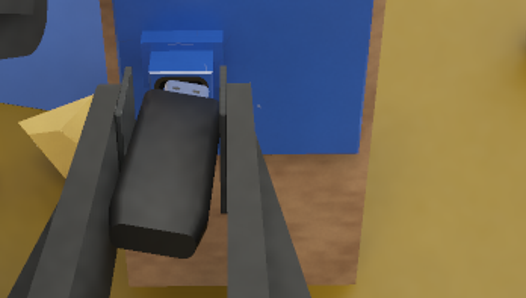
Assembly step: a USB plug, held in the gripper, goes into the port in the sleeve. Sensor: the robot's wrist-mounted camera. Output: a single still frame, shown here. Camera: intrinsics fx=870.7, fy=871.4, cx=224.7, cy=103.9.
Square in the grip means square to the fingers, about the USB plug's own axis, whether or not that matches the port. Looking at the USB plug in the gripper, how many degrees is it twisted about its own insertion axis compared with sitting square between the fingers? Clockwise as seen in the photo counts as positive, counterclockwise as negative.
10°

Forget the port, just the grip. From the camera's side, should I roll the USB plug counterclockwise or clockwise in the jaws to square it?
counterclockwise

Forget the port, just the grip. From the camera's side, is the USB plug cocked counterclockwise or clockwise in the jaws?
clockwise

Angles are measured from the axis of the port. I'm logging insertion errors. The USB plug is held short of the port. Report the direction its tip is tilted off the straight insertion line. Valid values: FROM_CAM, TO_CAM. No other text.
FROM_CAM

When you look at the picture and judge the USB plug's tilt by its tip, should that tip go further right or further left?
The tip should go further left.

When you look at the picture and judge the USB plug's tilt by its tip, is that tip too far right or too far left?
The tip is too far right.

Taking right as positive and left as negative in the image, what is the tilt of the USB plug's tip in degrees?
4°

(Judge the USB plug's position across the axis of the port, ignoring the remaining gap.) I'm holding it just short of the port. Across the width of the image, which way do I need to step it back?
To the left.

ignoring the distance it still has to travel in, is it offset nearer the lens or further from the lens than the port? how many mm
nearer the lens, 4.1 mm

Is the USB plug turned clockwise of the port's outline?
Yes.

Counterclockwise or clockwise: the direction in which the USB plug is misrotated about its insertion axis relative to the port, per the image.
clockwise
